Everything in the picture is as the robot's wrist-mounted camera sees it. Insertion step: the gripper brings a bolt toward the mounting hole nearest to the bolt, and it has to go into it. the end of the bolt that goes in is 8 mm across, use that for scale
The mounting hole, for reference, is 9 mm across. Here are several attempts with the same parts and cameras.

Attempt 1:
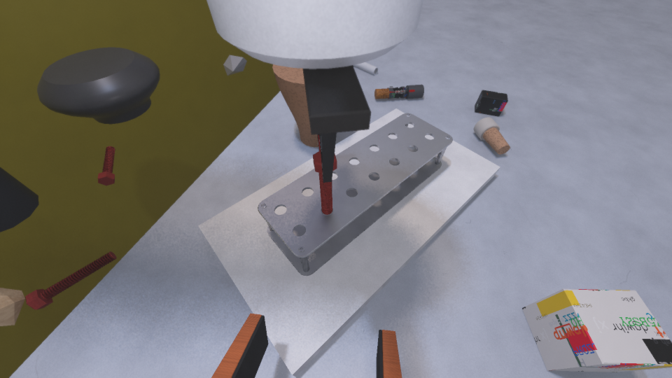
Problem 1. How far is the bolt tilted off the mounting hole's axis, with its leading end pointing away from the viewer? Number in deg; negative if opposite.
0
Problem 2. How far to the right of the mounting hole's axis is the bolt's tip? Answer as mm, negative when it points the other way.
0.0
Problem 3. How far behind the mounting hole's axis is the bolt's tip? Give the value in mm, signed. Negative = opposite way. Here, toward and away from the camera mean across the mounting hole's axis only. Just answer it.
-0.5
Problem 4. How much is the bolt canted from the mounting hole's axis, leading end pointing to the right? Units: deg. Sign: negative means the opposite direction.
0
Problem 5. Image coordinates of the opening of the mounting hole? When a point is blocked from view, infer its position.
(327, 210)
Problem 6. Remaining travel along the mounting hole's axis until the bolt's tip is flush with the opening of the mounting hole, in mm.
0.7 mm

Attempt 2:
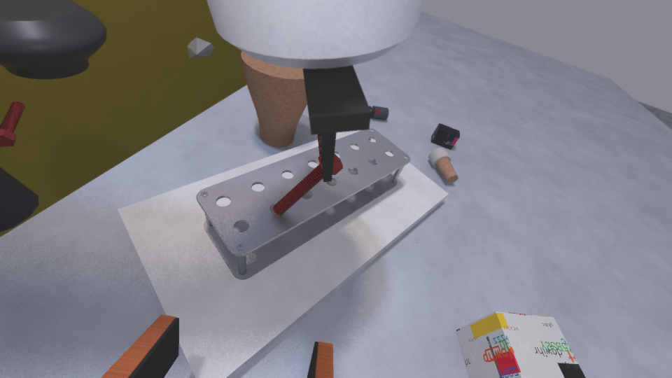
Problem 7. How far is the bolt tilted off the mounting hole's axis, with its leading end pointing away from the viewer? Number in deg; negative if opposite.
-9
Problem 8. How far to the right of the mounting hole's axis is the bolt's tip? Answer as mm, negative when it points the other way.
+0.7
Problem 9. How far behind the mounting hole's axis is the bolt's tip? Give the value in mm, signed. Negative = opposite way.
-3.1
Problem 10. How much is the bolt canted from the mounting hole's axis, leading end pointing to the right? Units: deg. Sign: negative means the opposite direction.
-33
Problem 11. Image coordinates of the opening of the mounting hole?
(276, 208)
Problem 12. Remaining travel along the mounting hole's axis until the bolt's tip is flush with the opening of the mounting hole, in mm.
2.2 mm

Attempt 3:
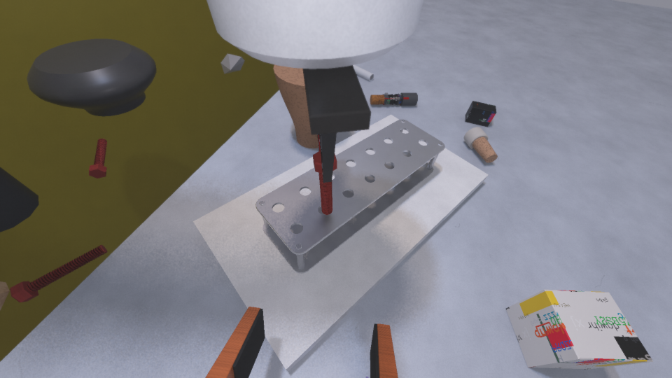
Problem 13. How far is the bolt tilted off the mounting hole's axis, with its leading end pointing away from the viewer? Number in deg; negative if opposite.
+1
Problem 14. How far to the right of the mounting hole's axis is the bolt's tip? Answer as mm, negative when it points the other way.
+2.3
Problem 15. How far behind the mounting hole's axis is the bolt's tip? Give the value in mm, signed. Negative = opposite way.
-3.8
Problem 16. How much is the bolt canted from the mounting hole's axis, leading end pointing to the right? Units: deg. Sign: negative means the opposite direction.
+3
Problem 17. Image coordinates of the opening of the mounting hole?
(324, 209)
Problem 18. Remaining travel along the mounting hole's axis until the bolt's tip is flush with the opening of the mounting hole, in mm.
4.5 mm

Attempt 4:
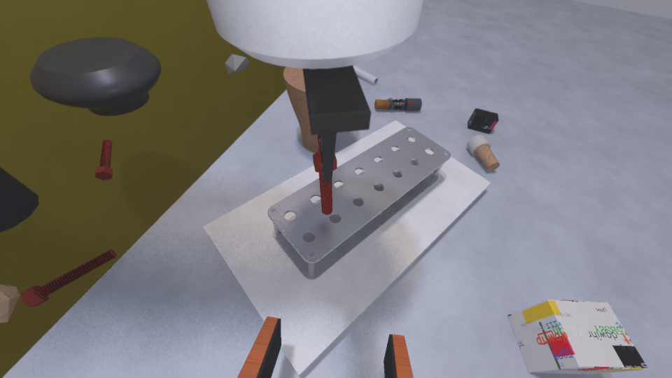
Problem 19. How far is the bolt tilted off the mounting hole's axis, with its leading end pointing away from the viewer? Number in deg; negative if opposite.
+1
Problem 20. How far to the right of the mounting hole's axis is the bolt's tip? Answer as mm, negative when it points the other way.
-6.5
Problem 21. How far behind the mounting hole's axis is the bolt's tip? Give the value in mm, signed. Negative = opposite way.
-1.4
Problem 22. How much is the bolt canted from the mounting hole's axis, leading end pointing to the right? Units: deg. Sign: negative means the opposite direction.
+5
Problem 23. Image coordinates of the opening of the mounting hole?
(335, 218)
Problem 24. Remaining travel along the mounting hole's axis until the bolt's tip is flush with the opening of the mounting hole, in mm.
10.9 mm

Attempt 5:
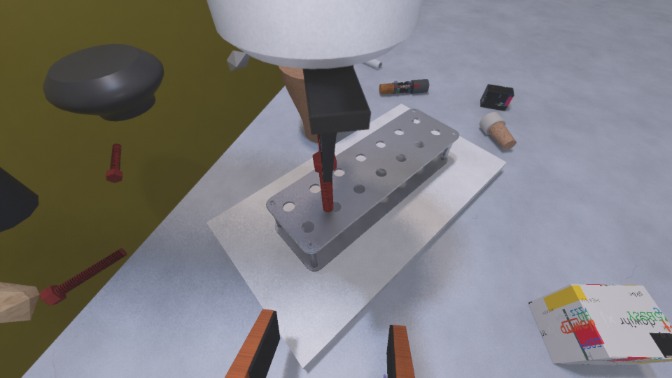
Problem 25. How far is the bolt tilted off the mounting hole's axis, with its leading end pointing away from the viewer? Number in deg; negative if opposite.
+1
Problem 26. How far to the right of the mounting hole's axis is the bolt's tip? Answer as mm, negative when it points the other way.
-4.9
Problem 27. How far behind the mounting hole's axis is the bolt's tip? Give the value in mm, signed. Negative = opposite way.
-0.8
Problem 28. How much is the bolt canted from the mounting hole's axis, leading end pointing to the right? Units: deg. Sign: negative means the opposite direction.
+1
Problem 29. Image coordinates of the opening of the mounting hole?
(334, 206)
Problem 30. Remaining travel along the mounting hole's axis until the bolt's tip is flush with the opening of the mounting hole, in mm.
0.2 mm

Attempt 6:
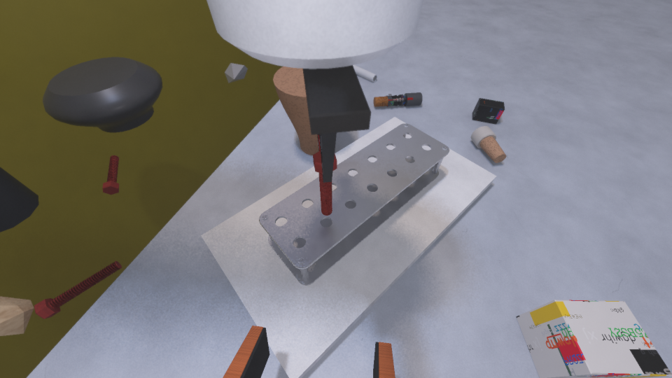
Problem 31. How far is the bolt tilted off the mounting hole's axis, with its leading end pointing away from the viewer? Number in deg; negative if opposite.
-1
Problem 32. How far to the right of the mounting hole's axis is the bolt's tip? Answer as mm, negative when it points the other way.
+0.8
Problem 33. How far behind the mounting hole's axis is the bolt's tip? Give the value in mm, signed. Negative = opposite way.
+2.3
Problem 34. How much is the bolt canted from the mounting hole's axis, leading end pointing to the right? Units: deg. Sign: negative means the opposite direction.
-1
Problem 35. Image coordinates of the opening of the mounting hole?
(326, 222)
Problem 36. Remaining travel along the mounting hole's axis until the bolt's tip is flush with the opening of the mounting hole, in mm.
10.7 mm
